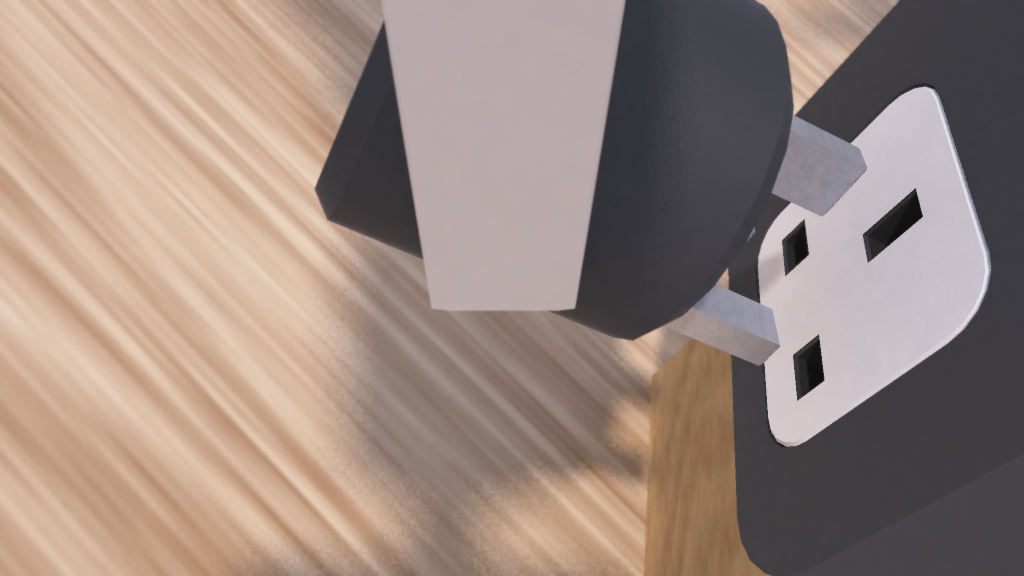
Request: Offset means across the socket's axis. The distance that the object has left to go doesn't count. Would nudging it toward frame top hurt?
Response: Yes

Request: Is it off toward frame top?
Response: Yes

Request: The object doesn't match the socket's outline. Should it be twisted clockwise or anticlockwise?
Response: clockwise

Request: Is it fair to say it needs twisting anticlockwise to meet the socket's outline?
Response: No

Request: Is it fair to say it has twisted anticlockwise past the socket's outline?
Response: Yes

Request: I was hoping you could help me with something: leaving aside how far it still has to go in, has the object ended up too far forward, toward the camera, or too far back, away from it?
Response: forward

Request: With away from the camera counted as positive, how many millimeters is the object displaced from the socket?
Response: -2.2 mm

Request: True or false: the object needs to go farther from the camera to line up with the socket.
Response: True
